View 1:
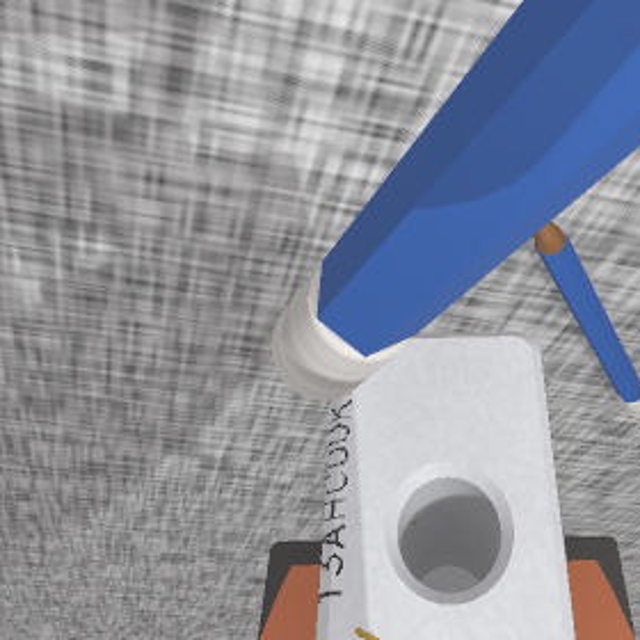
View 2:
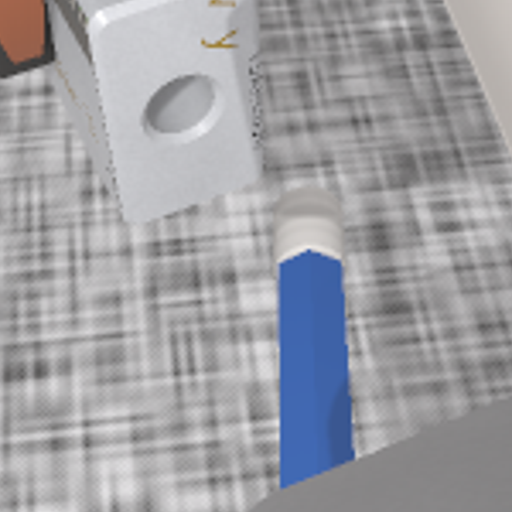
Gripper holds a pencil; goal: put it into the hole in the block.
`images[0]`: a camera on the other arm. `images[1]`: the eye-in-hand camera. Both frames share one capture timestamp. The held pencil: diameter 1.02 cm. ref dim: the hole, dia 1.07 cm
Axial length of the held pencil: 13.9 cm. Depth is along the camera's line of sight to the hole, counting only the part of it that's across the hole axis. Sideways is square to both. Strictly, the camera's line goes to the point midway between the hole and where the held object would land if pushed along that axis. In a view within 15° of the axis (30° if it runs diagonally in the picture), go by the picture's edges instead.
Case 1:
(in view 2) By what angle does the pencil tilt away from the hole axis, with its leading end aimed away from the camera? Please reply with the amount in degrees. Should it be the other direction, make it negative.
+15

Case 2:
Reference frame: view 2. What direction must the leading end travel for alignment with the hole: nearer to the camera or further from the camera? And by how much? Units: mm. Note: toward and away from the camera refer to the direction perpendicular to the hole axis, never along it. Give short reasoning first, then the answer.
View 2: leading end at [307, 207], hole at [184, 110]
View 1: leading end at [319, 349], hole at [449, 529]
Let g be the gap along the axis, d the offset away from view 2's camera, and s the offset to the right in view 2
s ≈ 7.5 mm
In view 2 it looks 21.7 mm out along the axis: 0.73 g + 0.69 d - 0.02 s = 21.7
In view 1 it looks 15.3 mm out along the axis: 0.25 g + 0.9 d - 0.35 s = 15.3
Solving: g = 15.1 mm, d = 15.7 mm
=> Nearer, 15.7 mm
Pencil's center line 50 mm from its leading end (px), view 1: [608, 47]
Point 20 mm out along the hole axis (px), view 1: [448, 459]
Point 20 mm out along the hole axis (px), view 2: [241, 202]
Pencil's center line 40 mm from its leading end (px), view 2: [316, 426]
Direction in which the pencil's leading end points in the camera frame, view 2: [0.01, -0.71, 0.70]
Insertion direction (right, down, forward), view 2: [-0.42, -0.70, 0.58]
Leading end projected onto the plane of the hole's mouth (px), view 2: [263, 141]
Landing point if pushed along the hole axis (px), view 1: [335, 410]

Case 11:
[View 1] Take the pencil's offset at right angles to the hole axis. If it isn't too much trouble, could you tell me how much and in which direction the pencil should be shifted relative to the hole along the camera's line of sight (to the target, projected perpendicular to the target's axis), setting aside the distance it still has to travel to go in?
14.2 mm toward the camera

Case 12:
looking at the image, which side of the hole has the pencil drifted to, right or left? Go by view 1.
left

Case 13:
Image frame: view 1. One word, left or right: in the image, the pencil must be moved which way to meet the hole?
right
